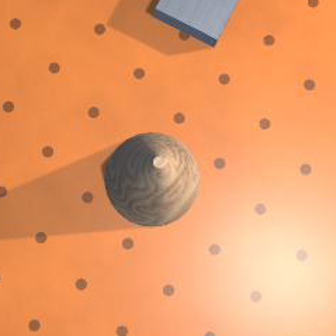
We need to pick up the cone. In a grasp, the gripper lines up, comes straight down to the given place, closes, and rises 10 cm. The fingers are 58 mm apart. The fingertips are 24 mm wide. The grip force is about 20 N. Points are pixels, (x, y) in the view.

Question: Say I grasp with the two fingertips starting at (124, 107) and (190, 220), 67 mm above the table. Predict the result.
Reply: The fingers miss it, and close on air.
